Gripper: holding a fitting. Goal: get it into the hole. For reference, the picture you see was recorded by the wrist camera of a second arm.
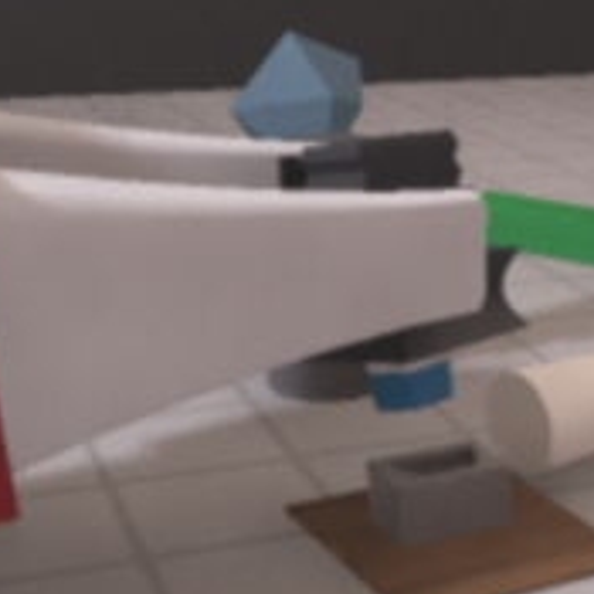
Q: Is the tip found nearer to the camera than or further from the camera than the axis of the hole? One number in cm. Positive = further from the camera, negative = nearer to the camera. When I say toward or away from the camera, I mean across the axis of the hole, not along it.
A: 0.53
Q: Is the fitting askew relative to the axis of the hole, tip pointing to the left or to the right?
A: Right
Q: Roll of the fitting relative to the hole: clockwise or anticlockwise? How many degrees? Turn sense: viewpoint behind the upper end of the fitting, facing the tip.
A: Anticlockwise, 22 degrees
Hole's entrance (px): [438, 461]
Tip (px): [419, 403]
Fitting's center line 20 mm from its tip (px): [401, 285]
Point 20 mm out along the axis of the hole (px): [433, 348]
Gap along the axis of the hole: 0.89 cm
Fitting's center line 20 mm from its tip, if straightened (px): [413, 287]
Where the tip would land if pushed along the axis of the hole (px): [422, 451]
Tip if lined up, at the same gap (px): [436, 412]
